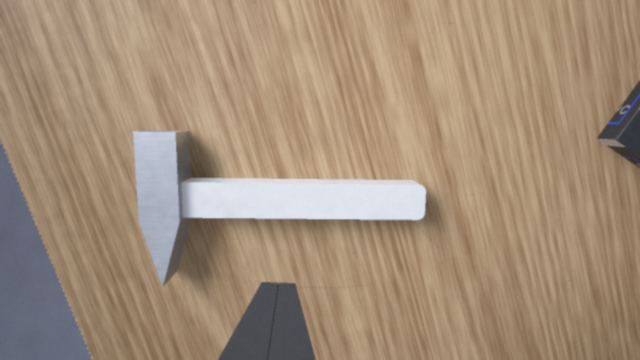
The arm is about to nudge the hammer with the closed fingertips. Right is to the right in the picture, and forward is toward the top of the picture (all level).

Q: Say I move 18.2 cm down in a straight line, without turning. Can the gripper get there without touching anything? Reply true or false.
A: false
